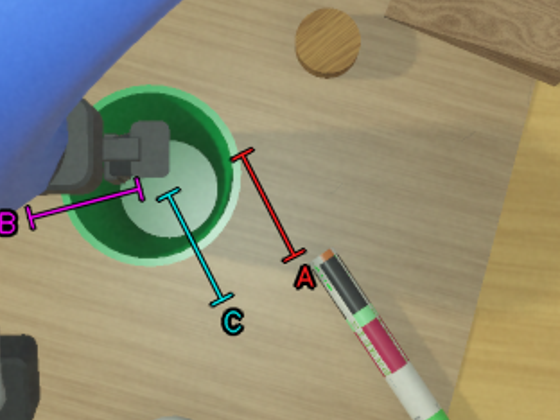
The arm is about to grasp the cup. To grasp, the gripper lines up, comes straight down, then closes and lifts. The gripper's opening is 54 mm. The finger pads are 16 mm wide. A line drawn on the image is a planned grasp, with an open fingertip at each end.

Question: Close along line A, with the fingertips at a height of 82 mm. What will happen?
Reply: A finger hits the cup on the way in.
